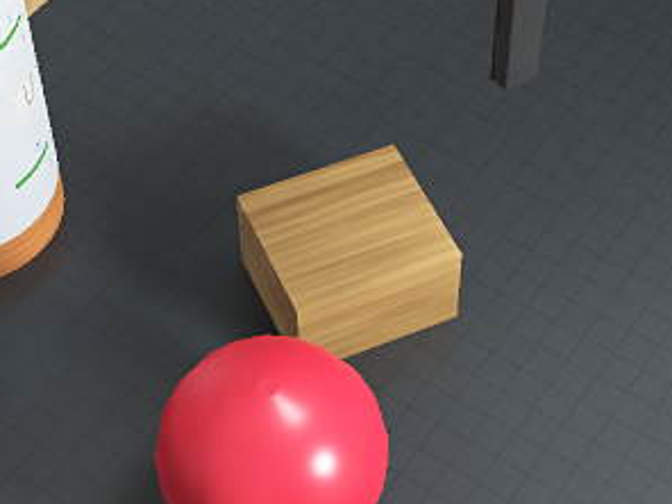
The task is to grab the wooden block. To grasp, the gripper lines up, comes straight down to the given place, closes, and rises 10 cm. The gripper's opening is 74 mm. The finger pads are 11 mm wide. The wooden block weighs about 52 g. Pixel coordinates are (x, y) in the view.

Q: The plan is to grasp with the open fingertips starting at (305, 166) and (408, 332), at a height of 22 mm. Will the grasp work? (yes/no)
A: yes
